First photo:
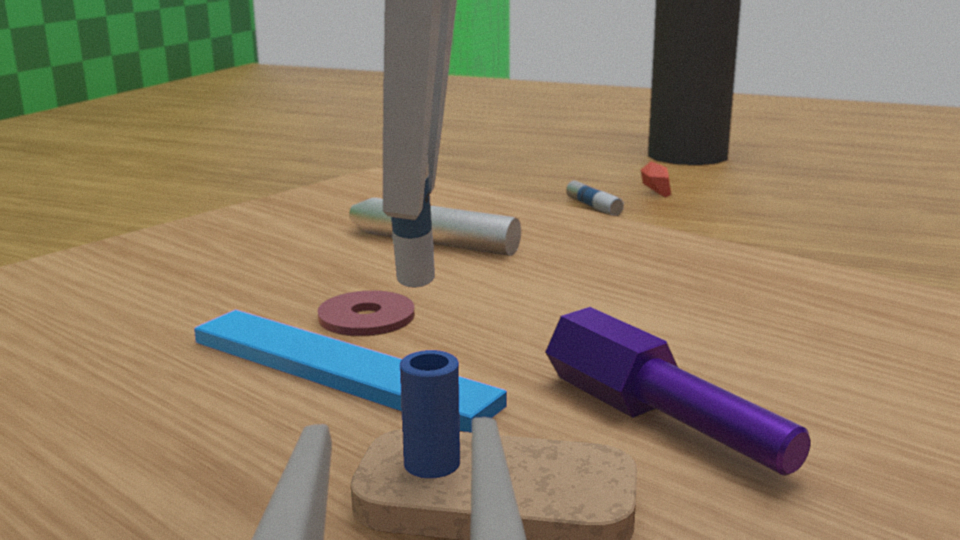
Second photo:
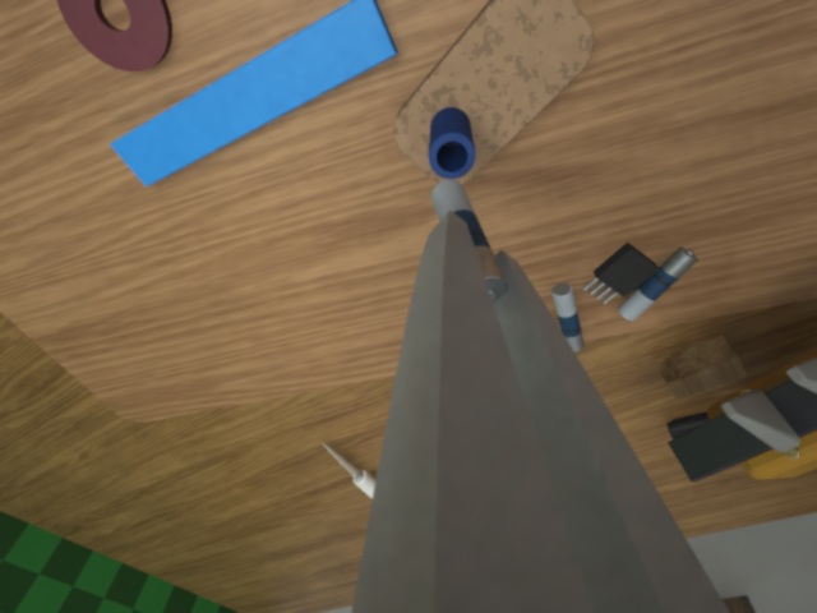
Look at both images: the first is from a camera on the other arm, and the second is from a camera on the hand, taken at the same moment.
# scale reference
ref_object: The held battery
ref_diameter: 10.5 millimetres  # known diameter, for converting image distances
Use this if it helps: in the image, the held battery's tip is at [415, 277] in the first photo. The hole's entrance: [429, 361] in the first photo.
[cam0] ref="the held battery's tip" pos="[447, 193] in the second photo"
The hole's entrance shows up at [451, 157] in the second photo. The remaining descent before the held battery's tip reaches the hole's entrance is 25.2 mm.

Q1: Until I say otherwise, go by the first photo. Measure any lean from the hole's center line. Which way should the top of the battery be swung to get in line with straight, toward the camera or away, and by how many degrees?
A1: Away from the camera, 15°
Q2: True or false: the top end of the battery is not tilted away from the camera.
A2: True
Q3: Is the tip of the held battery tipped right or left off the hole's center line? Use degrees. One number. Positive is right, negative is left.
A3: +2
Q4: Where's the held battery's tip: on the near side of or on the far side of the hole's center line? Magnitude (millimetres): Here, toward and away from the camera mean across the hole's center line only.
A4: 0 mm
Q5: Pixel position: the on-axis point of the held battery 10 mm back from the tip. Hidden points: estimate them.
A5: [413, 246]
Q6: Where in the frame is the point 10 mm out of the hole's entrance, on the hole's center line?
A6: [428, 329]
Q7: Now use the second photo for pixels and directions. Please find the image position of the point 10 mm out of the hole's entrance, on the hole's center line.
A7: [452, 167]
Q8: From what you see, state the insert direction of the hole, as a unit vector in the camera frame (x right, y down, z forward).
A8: [0.06, -0.62, 0.78]
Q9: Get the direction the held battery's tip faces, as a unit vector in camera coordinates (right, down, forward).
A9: [-0.17, -0.73, 0.67]
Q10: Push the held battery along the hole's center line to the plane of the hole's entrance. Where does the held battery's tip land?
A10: [446, 163]
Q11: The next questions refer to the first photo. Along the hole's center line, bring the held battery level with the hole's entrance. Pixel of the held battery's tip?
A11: [418, 361]
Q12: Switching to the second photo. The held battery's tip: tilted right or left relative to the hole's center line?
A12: left
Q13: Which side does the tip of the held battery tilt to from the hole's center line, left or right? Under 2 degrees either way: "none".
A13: left
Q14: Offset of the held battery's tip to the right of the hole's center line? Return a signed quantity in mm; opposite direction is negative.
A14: -2
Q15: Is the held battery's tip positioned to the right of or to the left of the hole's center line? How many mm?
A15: 2 mm left
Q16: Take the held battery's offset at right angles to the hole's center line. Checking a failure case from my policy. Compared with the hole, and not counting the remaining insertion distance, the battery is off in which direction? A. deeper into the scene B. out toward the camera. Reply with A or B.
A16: A
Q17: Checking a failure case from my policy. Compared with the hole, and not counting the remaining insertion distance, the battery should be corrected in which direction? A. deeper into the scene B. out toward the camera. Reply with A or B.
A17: B
